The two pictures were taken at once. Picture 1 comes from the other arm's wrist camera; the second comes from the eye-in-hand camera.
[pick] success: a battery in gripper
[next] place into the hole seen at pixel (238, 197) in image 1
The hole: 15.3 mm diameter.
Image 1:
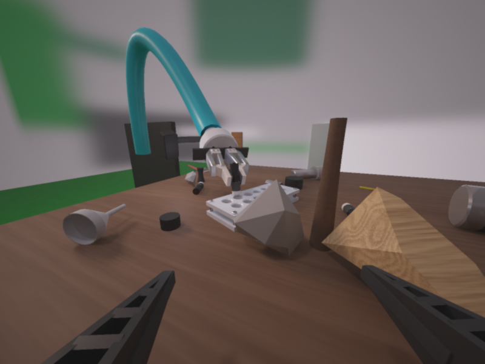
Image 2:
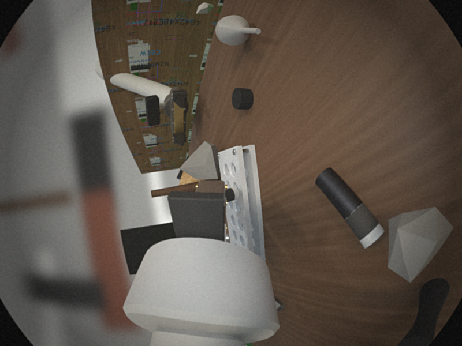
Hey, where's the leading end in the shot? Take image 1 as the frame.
[236, 194]
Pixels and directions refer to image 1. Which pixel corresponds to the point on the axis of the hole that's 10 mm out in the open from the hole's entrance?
[238, 191]
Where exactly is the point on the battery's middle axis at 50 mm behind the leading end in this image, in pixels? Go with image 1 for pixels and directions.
[234, 163]
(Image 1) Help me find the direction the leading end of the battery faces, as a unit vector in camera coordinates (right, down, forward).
[0.08, 0.99, 0.11]
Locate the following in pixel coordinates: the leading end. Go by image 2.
[235, 193]
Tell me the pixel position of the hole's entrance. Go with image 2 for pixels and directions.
[235, 189]
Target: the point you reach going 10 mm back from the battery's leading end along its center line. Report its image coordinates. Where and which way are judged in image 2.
[227, 195]
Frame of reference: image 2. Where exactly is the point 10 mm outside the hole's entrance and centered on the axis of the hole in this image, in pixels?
[226, 190]
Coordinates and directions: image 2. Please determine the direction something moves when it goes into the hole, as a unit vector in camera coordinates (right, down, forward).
[0.92, -0.14, 0.37]
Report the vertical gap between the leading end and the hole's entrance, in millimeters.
2.9 mm
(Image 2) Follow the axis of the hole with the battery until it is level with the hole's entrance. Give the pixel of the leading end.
[237, 192]
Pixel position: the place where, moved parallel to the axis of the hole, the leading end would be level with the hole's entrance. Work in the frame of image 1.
[236, 195]
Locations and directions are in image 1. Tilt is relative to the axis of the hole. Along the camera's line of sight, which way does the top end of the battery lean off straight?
Away from the camera
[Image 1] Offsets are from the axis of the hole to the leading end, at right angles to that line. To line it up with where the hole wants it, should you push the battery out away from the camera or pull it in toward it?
Pull in
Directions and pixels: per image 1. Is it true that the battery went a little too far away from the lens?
Yes
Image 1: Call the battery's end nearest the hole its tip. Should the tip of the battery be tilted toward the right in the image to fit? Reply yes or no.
no
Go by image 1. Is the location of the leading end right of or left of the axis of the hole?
Left
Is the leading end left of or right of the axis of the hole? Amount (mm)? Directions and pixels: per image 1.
Left, 2.6 mm
